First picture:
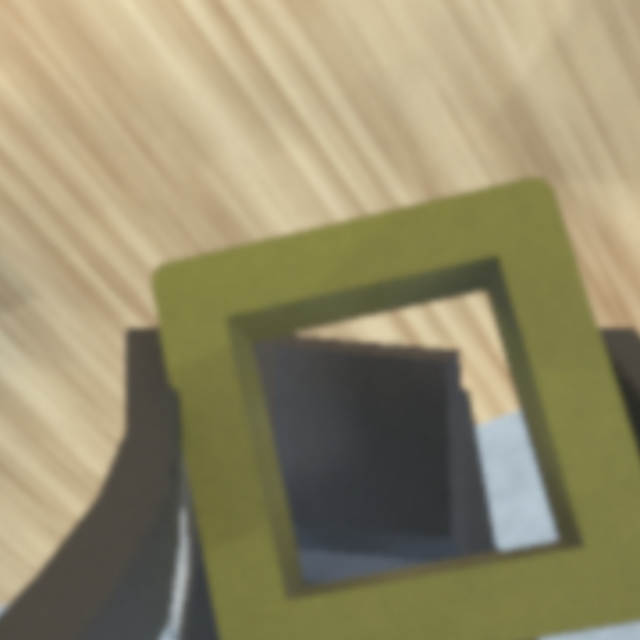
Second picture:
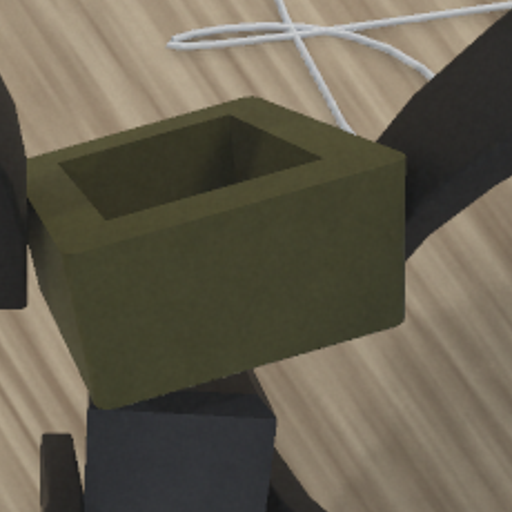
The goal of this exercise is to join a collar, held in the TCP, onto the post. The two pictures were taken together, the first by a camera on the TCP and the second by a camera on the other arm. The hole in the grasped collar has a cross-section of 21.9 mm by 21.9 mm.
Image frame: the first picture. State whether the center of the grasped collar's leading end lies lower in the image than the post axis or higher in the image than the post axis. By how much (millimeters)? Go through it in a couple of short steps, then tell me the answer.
Leading end at (396, 436), post at (360, 438)
Gap along the axis ≈ 8.5 mm
Pushed straight on, it lands at (378, 455)
Its miss has a component of 16.9 px toward the bottom of the picture
Scale that way ≈ 10.49 px/mm
Offset = 16.9 / 10.49 = 1.6 mm
=> 1.6 mm lower

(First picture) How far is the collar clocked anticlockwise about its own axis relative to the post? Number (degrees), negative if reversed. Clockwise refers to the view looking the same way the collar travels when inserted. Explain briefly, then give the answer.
Across its leading end, its midline runs from (219, 472) to (583, 398)
Matched to the post, that would run from (216, 425) to (591, 448)
So it's rolled about 15° anticlockwise
=> 15

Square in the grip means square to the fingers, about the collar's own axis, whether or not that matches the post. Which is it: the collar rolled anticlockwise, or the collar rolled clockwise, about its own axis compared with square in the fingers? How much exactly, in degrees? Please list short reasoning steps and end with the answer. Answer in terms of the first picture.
Across its leading end, its midline runs from (219, 472) to (583, 398)
Square in the fingers, that would run from (216, 437) to (590, 434)
So it's rolled about 11° anticlockwise
=> 11° anticlockwise

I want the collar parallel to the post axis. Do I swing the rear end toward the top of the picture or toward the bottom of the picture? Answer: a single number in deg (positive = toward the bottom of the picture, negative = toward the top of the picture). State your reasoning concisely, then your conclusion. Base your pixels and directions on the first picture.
Leading end at (396, 436)
10 mm back along its center line: (395, 430)
If it were straight, that would be at (422, 409)
The difference has a component of 19.4 px toward the bottom of the picture
At about 12.21 px/mm, that's 19.4 / 12.21 = 1.6 mm
Its rear end leans asin(1.6 / 10) = 9° that way, so its leading end points toward the top of the picture
=> -9

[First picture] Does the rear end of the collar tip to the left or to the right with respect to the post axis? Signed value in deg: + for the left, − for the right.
13

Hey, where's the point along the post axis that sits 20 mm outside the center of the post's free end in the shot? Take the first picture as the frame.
(405, 386)

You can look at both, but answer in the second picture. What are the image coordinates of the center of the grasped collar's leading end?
(194, 301)

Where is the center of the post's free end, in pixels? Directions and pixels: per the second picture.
(173, 361)

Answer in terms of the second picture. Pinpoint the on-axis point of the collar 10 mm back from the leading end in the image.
(184, 224)

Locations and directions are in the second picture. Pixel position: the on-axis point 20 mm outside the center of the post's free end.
(186, 203)

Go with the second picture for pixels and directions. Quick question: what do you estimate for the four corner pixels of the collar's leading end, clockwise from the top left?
(37, 284), (262, 219), (411, 324), (98, 415)

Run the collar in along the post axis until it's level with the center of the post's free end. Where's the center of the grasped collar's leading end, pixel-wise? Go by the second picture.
(188, 367)
